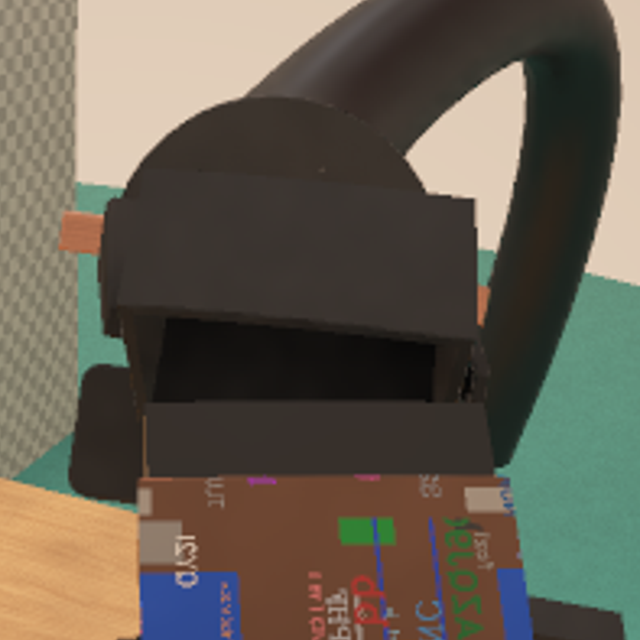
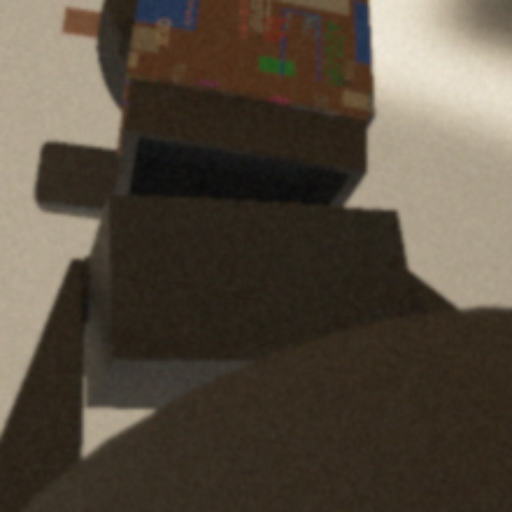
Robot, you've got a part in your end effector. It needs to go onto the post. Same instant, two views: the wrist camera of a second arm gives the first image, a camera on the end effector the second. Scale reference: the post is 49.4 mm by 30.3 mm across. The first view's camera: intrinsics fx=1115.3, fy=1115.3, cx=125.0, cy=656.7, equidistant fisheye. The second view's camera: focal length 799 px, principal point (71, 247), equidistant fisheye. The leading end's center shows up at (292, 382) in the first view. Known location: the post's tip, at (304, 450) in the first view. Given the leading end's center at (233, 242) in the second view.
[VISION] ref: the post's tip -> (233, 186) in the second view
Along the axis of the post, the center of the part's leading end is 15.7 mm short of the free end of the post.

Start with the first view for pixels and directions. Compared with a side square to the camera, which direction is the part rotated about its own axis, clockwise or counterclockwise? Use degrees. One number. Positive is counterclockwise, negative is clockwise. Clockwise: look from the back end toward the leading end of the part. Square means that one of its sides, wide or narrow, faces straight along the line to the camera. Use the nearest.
-1.6
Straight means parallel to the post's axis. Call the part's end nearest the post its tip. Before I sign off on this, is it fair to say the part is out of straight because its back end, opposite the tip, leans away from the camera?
Yes
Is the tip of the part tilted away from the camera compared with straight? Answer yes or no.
no
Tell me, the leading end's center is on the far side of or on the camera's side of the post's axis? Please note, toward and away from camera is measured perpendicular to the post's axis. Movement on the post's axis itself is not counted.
far side
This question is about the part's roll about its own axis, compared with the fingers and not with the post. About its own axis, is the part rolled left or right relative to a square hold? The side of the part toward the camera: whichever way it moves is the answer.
left
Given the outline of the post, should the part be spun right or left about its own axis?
right
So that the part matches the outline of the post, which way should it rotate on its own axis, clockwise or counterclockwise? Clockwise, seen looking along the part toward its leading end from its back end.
counterclockwise
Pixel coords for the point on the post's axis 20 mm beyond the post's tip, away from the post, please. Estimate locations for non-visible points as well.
(293, 342)
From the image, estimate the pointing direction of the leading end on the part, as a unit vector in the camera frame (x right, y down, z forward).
[-0.16, 0.94, -0.29]
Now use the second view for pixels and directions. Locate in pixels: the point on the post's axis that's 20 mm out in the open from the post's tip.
(225, 273)
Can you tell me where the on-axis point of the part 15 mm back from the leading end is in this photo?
(239, 315)
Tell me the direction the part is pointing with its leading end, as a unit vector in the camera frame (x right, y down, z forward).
[-0.01, -0.92, 0.40]
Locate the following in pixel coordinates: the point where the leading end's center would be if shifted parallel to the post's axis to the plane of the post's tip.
(239, 174)
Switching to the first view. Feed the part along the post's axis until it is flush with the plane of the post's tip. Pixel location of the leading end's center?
(300, 466)
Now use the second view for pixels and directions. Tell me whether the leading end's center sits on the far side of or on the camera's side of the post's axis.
camera's side
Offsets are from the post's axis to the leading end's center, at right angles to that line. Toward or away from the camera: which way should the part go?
Away from the camera
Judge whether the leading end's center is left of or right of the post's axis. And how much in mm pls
1.0 mm right
